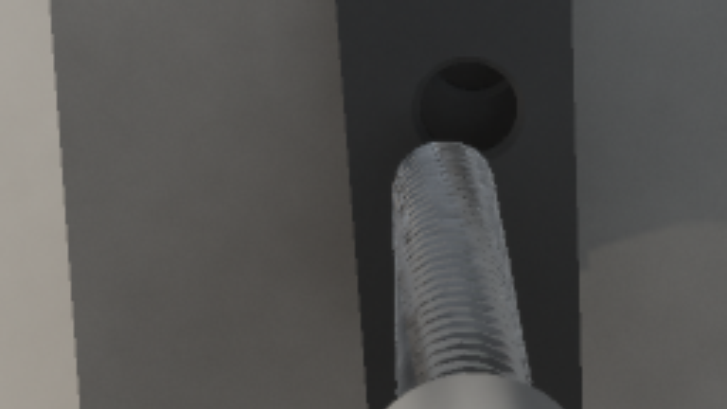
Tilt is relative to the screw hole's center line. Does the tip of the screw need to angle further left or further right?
Further right
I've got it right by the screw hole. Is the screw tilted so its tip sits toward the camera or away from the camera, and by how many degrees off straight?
Tip away from the camera, 2.4°
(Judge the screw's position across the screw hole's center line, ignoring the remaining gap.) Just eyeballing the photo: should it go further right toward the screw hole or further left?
It should go further right.
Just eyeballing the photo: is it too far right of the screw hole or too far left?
It's too far left.
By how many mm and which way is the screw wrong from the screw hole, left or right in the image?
3.1 mm left
